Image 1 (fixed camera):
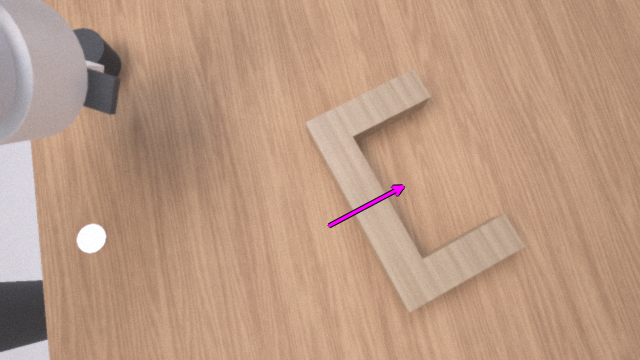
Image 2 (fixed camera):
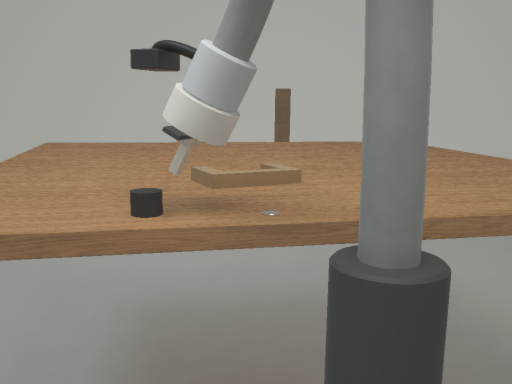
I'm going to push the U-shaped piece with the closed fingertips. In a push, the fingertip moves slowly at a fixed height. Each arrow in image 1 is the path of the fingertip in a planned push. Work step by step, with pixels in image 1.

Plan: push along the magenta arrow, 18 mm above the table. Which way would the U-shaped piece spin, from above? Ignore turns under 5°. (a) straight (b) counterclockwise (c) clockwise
Center of mass: (394, 192)
Path: (329, 225) to (402, 187)
Looking along the push, its line passes 1 mm left of the center of mass.
That leaves almost no lever to turn it.
Answer: a
